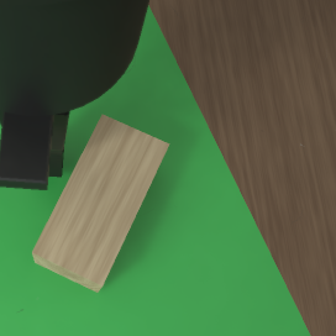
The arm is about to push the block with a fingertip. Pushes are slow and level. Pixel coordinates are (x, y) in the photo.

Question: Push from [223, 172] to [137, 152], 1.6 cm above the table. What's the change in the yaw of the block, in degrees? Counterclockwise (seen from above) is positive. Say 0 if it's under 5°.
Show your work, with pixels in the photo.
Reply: In the photo, it goes mostly left.
The center of mass is at [99, 205].
The push's line passes above the center of mass.
Pushing left, above the center of mass, turns it counterclockwise.
Answer: 21
